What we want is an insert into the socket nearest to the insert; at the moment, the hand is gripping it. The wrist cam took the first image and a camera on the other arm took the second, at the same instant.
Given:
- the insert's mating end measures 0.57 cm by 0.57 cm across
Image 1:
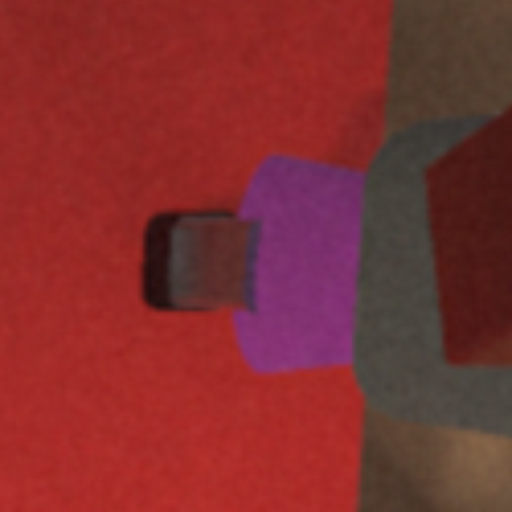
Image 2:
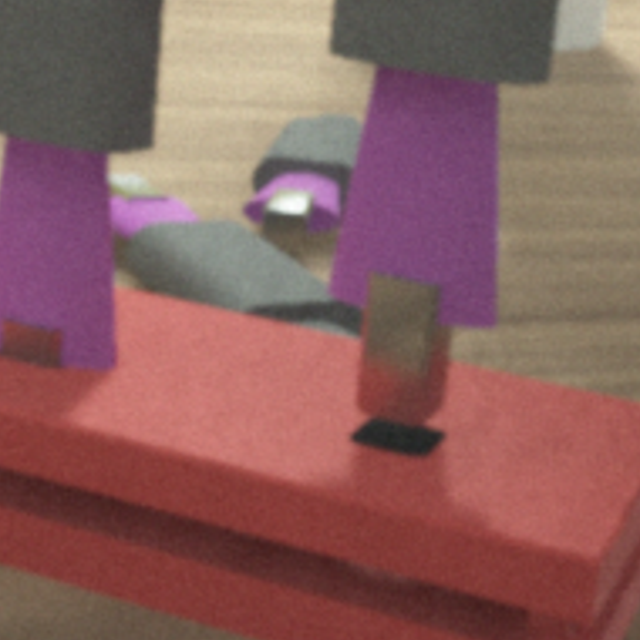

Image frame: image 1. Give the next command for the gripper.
It's lined up and straight, so push it straight in.
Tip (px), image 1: (212, 261)
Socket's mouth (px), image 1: (191, 261)
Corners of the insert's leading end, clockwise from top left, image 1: (171, 217), (259, 217), (254, 305), (166, 306)
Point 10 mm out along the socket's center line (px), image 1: (262, 264)
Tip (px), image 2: (399, 408)
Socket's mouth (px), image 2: (398, 436)
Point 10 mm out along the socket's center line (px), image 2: (412, 310)
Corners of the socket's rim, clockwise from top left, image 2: (342, 440), (373, 413), (452, 432), (424, 460)
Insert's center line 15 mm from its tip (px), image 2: (420, 216)
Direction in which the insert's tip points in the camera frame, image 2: [-0.10, 0.97, 0.22]
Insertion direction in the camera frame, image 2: [-0.10, 0.97, 0.22]
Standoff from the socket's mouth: 0.002 m
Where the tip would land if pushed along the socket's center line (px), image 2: (396, 437)
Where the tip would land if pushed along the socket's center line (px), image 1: (197, 261)
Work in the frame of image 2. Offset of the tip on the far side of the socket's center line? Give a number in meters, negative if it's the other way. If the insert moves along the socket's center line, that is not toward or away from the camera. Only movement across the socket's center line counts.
0.000
